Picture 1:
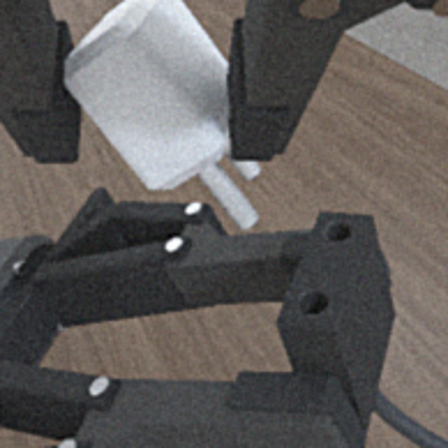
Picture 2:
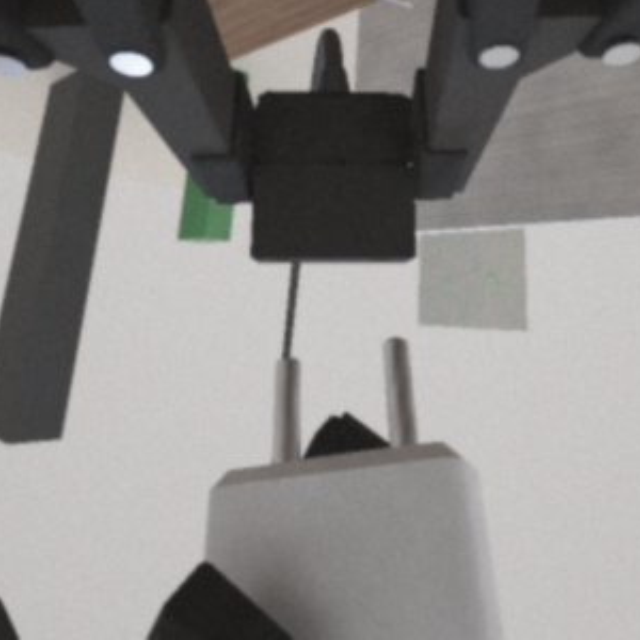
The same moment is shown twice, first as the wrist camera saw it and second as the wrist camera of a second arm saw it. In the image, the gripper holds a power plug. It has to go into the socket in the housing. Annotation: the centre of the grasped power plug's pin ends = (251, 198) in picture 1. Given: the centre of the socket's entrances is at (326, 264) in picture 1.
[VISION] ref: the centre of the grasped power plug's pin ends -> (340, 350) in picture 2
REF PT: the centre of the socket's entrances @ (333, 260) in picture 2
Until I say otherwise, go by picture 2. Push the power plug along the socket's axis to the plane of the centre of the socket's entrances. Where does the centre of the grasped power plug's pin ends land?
(340, 255)
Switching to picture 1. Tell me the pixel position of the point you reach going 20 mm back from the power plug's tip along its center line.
(193, 121)
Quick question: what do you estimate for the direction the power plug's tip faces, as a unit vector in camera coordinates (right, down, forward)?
[0.59, 0.78, 0.21]
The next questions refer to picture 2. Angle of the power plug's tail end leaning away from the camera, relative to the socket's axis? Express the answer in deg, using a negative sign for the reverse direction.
-22
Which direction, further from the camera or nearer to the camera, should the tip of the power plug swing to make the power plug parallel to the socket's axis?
Nearer
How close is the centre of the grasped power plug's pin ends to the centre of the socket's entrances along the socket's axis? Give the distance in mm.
15.5 mm
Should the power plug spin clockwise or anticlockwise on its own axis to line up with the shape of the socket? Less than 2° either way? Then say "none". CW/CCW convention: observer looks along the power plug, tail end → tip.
Clockwise
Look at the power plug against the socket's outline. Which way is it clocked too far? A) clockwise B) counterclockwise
B
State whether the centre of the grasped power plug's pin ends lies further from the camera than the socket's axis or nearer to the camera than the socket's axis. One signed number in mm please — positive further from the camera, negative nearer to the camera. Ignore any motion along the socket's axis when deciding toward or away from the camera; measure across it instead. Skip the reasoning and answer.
-12.4
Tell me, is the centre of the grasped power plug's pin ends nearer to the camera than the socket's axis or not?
Yes
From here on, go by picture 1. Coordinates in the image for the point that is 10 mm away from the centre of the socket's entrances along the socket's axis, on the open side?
(316, 227)
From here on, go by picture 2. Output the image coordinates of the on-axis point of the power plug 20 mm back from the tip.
(344, 489)
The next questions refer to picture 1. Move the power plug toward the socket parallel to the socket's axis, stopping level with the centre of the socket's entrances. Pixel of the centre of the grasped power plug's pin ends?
(270, 254)
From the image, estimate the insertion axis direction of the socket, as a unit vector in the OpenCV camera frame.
[0.30, 0.84, 0.45]
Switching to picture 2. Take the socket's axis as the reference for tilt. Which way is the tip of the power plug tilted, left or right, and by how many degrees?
Left, 2 degrees
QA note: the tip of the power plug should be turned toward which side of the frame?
Right
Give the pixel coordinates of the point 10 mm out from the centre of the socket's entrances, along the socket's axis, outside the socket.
(333, 315)
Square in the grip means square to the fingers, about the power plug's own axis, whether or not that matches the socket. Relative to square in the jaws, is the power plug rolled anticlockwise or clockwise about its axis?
Clockwise
